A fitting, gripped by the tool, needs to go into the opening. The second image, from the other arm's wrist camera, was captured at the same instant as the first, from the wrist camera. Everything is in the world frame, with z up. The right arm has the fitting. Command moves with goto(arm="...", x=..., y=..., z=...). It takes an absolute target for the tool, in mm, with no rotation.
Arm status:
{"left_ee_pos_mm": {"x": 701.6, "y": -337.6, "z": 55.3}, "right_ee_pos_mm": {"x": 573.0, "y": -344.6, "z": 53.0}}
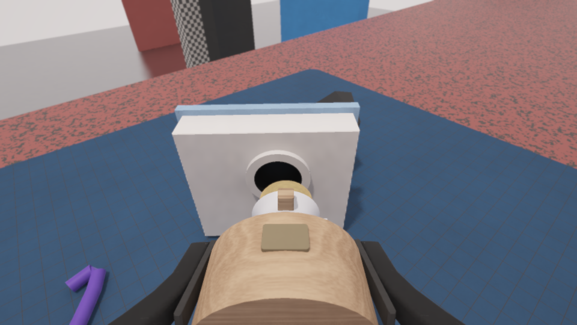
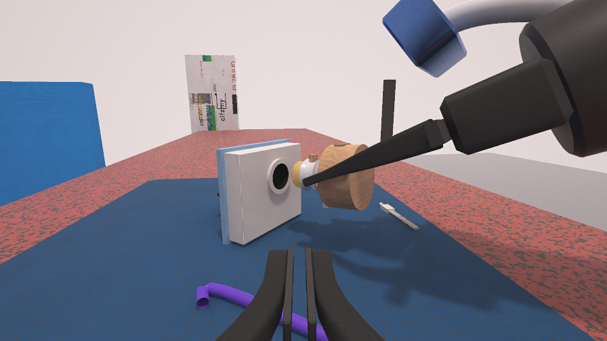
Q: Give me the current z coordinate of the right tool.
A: 53.0 mm

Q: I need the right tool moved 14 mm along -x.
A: goto(arm="right", x=559.0, y=-344.6, z=53.0)
